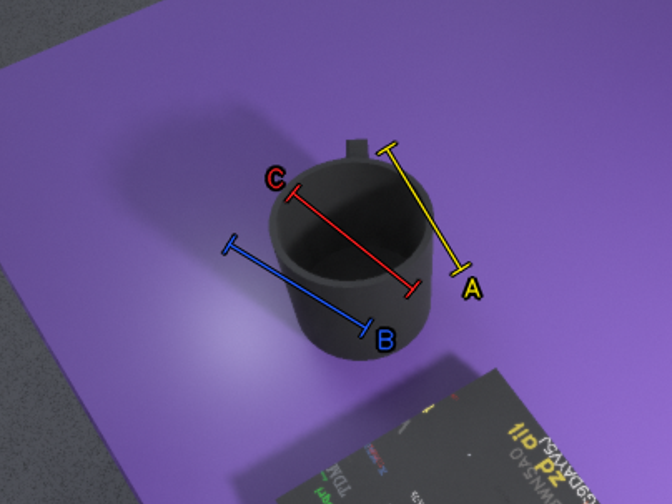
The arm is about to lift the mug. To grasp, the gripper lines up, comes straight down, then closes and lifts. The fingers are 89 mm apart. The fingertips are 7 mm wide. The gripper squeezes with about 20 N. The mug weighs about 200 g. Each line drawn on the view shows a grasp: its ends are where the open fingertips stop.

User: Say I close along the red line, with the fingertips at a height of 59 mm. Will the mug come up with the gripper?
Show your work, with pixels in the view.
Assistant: Open fingertips: (292, 193) and (412, 289)
Way in: clear.
The fingers overlap it by 17 mm from their tips.
Width at the pads: 80 mm
Once gripped, the pads press on it head-on.
Weight: about 200 g
Center of mass: (359, 261), 6 mm horizontally from the middle of where it's gripped
The pads can hold that.
Answer: Yes.
